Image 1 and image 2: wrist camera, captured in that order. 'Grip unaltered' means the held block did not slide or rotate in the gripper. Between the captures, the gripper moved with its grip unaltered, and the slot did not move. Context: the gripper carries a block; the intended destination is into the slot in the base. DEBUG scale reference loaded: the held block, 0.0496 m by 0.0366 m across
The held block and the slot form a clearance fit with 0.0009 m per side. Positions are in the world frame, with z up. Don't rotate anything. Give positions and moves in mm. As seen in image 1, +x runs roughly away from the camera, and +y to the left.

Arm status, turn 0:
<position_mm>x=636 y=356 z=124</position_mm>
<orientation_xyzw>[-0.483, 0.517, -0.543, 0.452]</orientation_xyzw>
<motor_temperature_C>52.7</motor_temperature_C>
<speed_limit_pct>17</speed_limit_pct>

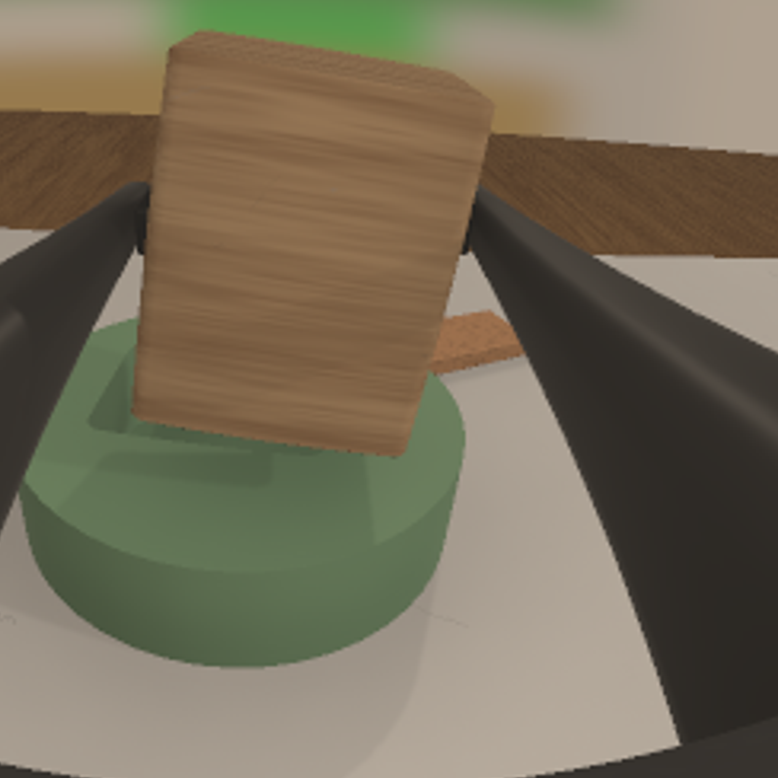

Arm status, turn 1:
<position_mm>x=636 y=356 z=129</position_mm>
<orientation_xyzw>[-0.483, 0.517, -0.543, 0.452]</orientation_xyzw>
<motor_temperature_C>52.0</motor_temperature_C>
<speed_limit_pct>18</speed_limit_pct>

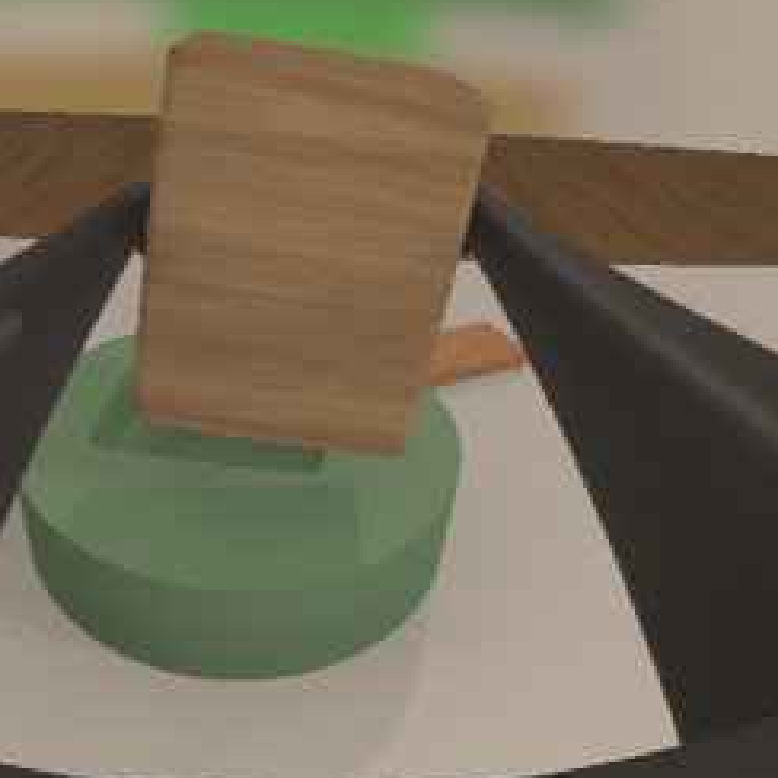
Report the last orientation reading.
[-0.483, 0.517, -0.543, 0.452]
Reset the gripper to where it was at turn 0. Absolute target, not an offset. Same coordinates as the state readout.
x=636 y=356 z=124
